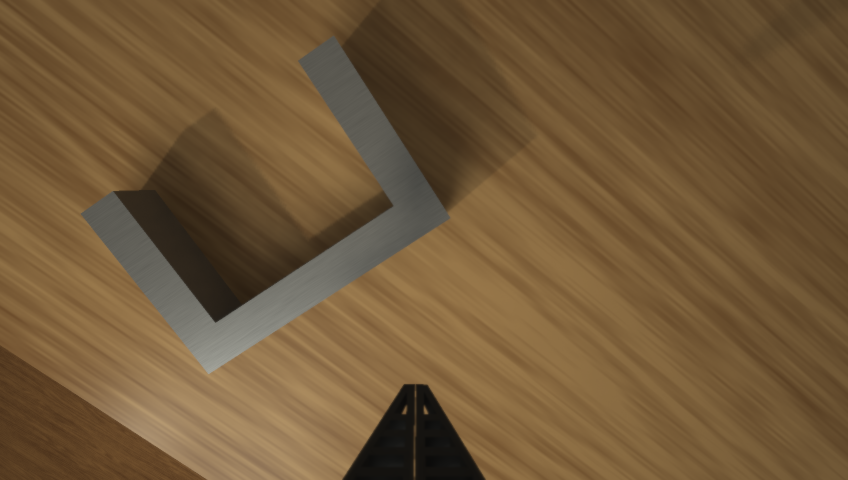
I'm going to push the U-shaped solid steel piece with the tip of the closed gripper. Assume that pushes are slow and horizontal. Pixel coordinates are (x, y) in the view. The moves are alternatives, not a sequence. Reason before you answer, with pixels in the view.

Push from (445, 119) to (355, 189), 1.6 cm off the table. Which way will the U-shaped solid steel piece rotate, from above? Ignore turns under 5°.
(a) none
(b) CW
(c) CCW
Center of mass: (293, 235)
Looking along the push, its line passes 0.1 cm left of the center of mass.
That leaves almost no lever to turn it.
Answer: a

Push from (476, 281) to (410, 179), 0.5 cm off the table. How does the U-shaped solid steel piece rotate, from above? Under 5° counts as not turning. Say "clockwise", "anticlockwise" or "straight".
Center of mass: (293, 235)
Looking along the push, its line passes 6.6 cm right of the center of mass.
Pushing on the right turns it counterclockwise.
Answer: anticlockwise

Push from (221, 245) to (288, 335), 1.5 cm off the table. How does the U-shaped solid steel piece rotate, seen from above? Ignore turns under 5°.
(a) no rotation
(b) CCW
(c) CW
Center of mass: (293, 235)
Looking along the push, its line passes 3.4 cm right of the center of mass.
Pushing on the right turns it counterclockwise.
Answer: b

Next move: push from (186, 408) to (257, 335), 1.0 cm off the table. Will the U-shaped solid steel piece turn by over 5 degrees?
Center of mass: (293, 235)
Looking along the push, its line passes 2.2 cm right of the center of mass.
The fingertip meets that side 51° from head-on, so it slides along it, and the force ends up near the center of mass.
Answer: No.
